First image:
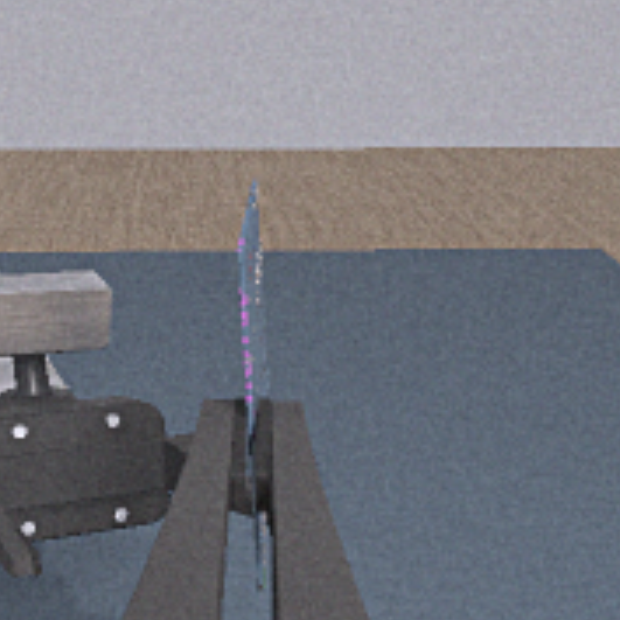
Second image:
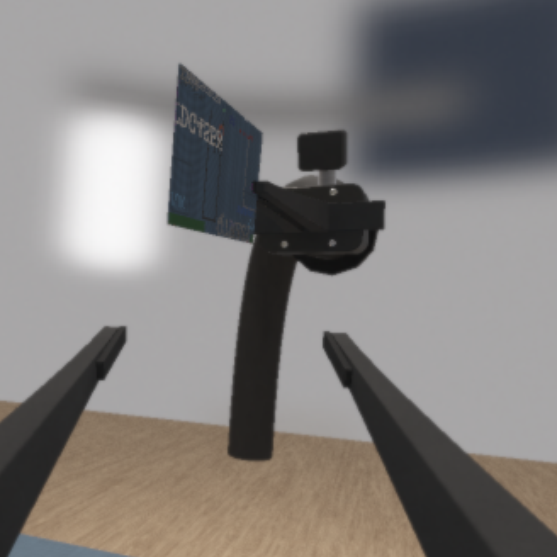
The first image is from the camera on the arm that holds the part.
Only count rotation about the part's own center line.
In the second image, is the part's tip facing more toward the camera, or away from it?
toward

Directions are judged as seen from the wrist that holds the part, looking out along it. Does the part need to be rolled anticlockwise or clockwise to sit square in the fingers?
clockwise

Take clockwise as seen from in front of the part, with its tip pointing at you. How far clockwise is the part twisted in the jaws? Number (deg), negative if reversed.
4.7

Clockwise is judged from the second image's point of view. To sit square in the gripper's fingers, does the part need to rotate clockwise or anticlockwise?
anticlockwise
